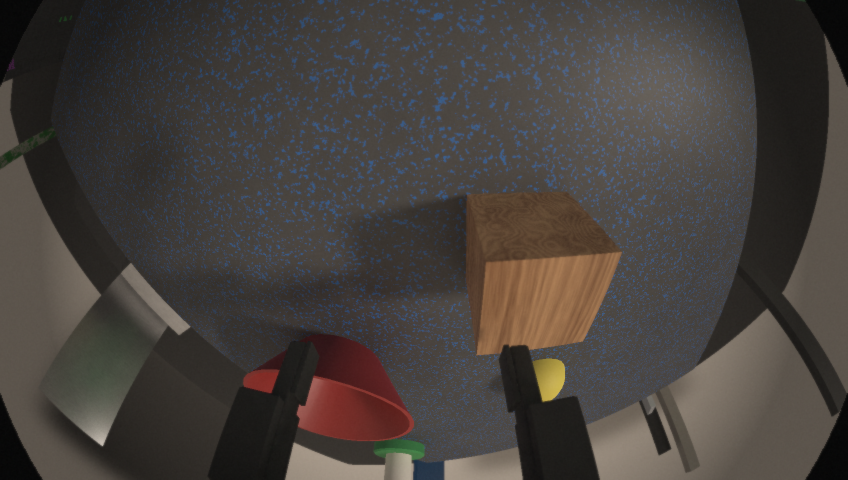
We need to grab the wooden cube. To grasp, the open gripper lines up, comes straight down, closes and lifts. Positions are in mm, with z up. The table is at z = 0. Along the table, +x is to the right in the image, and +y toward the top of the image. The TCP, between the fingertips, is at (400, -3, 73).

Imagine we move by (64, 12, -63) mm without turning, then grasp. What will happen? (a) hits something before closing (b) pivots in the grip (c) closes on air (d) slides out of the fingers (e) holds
e
